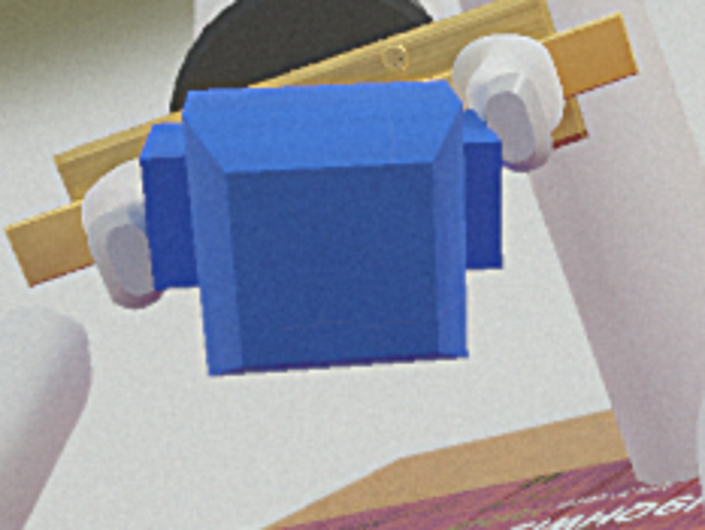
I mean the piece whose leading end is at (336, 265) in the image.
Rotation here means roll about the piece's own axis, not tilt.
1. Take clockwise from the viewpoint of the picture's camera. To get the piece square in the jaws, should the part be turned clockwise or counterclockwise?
Counterclockwise

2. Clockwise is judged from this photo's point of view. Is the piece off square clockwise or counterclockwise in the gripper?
Clockwise

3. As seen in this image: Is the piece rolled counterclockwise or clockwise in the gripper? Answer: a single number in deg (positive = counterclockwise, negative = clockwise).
-17
